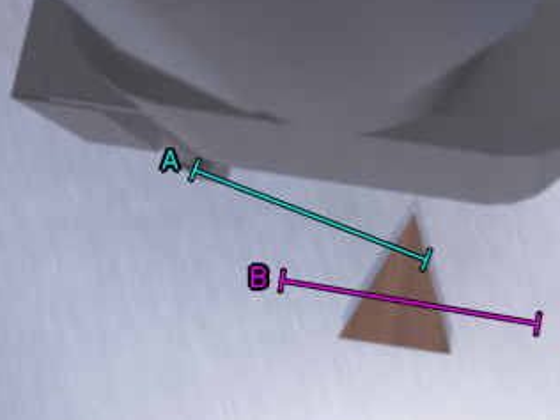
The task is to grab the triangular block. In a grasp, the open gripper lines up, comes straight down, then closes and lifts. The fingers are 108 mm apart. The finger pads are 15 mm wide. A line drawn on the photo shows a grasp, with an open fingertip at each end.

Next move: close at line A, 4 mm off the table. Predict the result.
A finger hits the triangular block on the way in.
